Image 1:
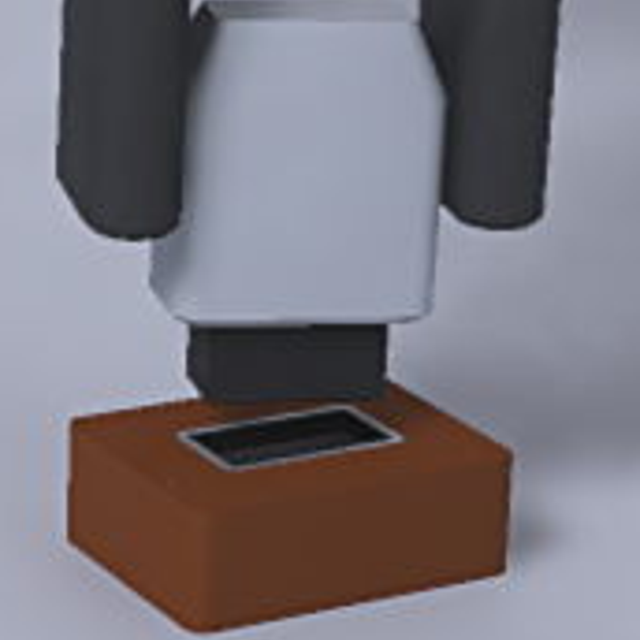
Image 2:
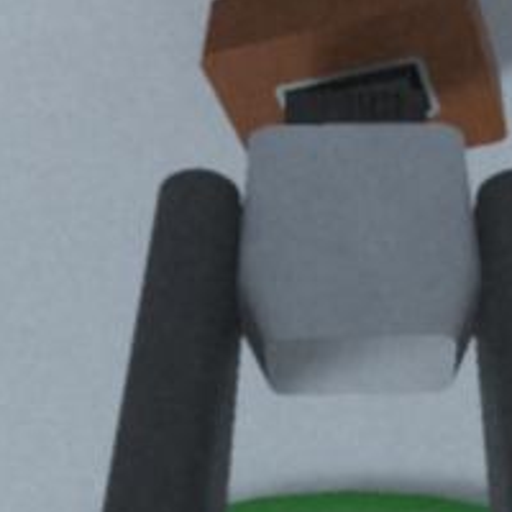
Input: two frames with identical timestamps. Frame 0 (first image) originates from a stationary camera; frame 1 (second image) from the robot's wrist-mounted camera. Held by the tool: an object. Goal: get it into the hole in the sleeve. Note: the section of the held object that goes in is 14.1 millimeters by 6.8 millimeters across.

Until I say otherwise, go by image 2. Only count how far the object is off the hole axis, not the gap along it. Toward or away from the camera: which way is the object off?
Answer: Toward the camera

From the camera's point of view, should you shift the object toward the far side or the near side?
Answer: The far side

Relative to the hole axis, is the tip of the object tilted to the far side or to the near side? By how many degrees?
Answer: 1° to the far side

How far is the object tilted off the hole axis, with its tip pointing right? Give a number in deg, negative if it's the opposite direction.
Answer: -1

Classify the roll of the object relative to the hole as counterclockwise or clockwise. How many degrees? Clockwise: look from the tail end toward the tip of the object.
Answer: 17° clockwise

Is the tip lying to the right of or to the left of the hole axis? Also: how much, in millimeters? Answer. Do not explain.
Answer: 0.3 mm left
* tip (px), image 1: [284, 389]
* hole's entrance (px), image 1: [289, 437]
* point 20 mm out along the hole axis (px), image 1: [301, 189]
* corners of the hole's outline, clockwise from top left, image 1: [184, 435], [344, 408], [395, 439], [232, 467]
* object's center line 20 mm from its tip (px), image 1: [300, 138]
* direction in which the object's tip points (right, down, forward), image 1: [-0.05, 0.97, 0.23]
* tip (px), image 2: [355, 113]
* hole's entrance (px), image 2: [357, 100]
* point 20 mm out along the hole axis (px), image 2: [356, 250]
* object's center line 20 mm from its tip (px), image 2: [358, 268]
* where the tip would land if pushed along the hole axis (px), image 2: [355, 90]
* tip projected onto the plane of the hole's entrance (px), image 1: [282, 431]
